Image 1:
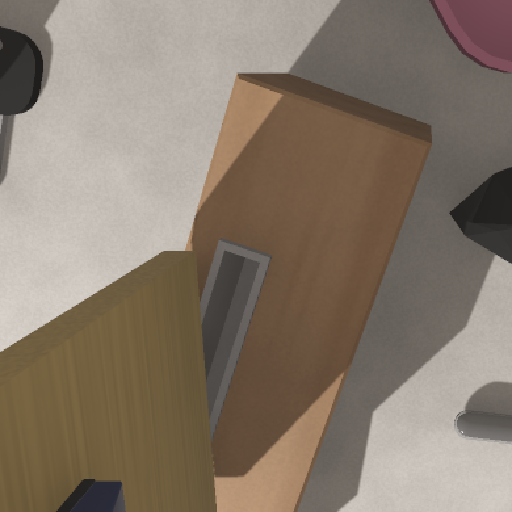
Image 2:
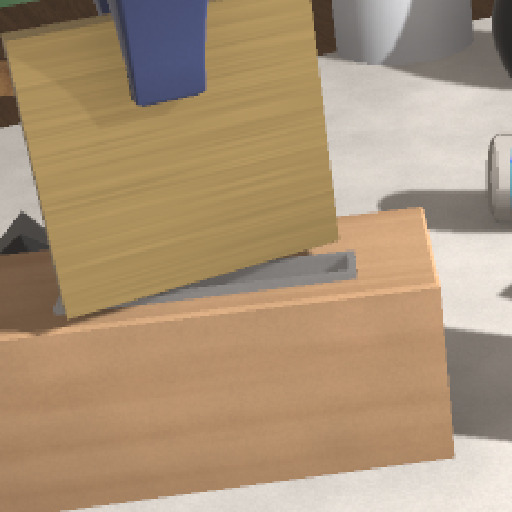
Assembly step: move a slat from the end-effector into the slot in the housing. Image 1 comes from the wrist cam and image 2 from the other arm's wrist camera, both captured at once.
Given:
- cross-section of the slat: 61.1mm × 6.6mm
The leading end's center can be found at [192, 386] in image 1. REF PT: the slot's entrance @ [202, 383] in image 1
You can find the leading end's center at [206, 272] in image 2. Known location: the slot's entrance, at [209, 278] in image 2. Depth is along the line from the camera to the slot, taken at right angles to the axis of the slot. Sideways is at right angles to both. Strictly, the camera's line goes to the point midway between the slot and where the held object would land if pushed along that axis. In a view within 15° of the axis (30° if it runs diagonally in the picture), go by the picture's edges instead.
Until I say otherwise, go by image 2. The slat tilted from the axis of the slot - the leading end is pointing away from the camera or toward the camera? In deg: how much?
Away, 1 deg

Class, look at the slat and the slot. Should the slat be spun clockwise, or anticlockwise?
clockwise

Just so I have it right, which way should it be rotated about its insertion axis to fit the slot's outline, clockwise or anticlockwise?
Clockwise
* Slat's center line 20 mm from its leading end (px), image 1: [148, 440]
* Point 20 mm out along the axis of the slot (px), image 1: [163, 436]

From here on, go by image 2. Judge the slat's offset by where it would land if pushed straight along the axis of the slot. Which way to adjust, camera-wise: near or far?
Far.
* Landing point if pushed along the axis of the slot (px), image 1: [196, 380]
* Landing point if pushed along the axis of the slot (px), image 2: [207, 281]
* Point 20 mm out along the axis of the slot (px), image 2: [195, 196]
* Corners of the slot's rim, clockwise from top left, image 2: [70, 286], [347, 254], [348, 269], [63, 303]
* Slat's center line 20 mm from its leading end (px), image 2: [192, 191]
